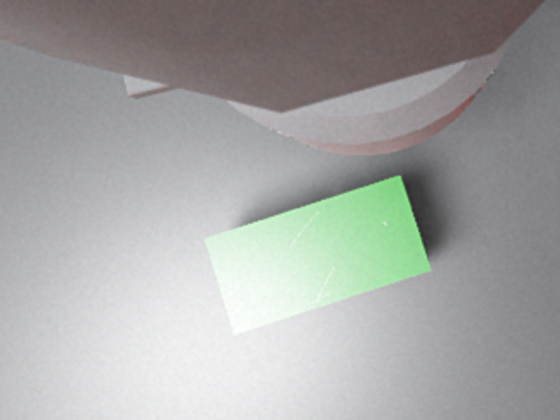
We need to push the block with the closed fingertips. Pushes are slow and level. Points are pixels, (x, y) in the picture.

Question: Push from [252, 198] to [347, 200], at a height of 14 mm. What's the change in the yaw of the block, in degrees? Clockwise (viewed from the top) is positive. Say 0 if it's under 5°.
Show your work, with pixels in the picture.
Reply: In the picture, it goes mostly right.
The center of mass is at [323, 250].
The push's line passes above the center of mass.
Pushing right, above the center of mass, turns it clockwise.
Answer: 8
